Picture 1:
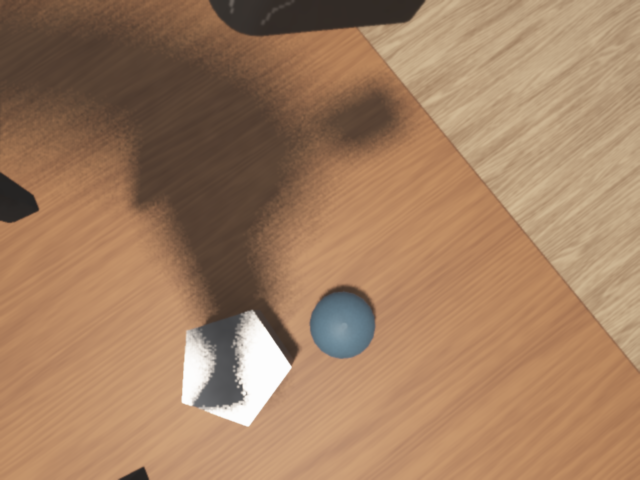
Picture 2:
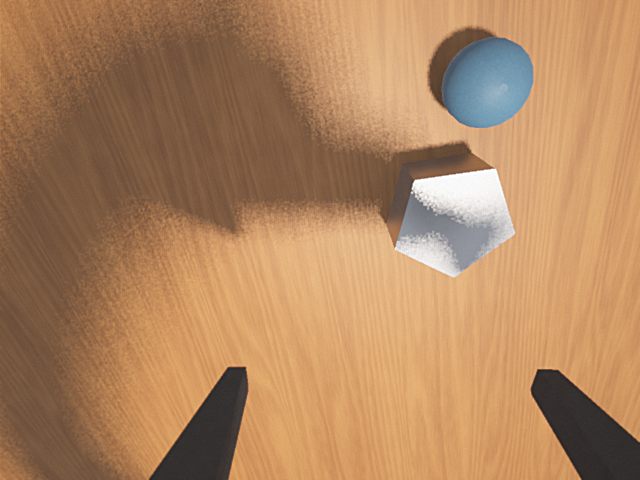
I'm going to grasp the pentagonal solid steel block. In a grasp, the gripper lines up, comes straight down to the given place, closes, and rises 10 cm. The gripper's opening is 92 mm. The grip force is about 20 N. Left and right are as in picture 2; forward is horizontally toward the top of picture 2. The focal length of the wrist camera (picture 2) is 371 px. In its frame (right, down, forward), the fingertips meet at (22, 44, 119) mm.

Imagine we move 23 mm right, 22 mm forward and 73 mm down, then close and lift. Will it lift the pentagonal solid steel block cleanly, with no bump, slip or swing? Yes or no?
Yes

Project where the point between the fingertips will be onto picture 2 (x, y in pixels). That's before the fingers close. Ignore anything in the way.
(418, 223)

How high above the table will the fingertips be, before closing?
6 mm

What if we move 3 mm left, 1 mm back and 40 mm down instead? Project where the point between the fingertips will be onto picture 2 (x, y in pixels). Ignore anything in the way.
(368, 304)

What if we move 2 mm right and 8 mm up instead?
(402, 399)
